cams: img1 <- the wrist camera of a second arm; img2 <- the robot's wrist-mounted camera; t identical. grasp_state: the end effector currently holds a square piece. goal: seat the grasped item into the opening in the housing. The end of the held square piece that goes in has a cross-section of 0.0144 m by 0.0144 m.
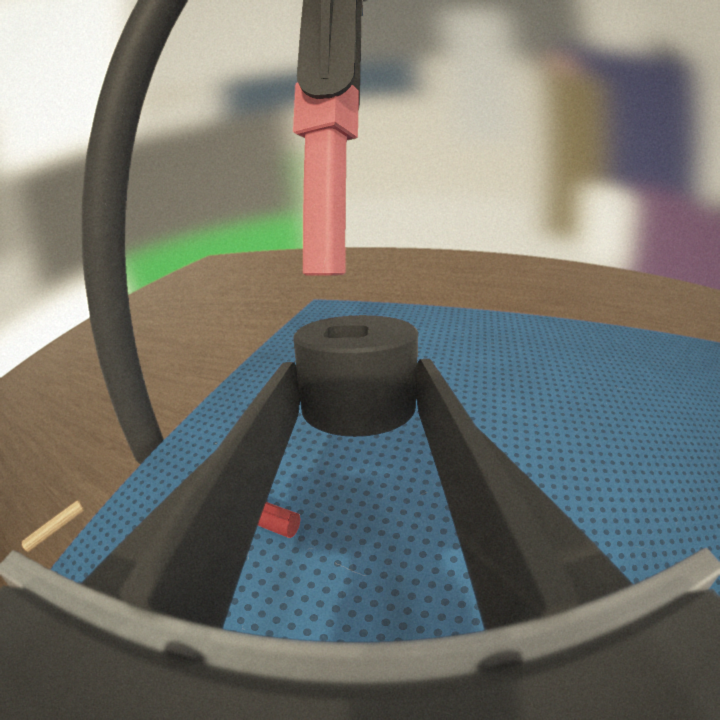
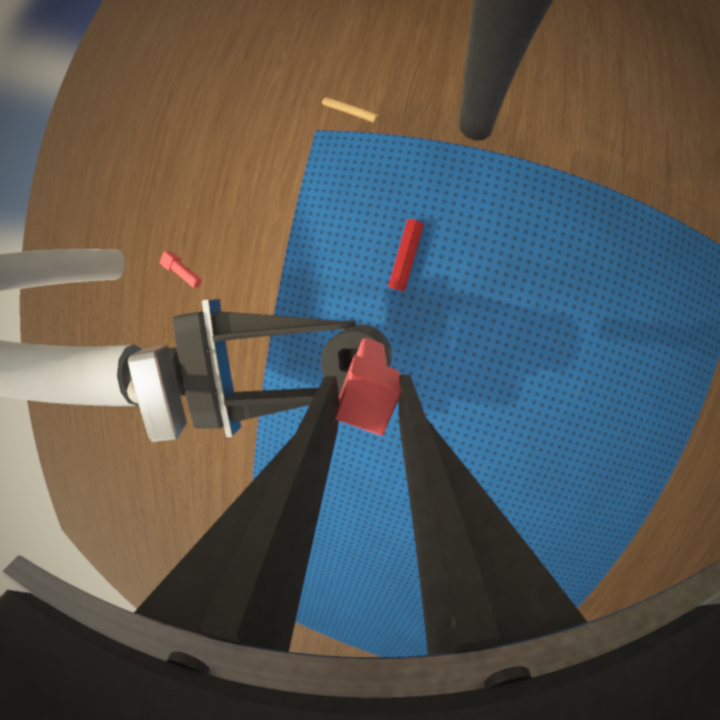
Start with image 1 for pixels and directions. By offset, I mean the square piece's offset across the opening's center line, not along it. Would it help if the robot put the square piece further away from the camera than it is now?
No

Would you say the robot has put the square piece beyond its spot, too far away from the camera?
Yes

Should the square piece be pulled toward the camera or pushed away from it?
pulled

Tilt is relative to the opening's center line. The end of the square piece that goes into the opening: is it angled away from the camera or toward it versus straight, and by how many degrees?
Toward the camera, 5.5°

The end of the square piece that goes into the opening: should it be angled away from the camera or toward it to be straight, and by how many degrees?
Away from the camera, 5.5°

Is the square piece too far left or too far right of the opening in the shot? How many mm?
Left, 7.6 mm

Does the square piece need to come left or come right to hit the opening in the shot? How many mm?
Right, 7.6 mm

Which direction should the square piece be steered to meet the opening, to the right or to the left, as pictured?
It should be steered to the right.

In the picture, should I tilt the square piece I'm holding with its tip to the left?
No

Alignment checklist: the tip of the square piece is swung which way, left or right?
left

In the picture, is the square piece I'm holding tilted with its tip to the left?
Yes
